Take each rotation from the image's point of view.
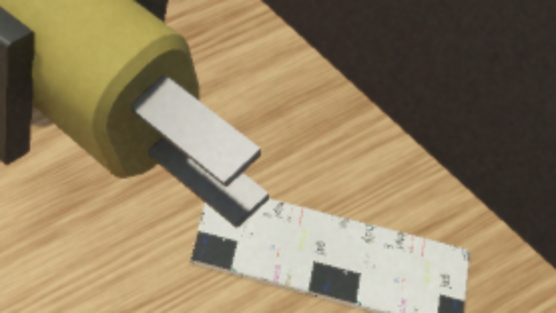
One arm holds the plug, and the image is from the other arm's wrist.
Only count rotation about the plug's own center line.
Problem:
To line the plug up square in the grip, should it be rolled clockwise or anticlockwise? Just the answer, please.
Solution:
Clockwise
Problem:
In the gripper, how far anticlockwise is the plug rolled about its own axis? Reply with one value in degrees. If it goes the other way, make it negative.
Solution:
25
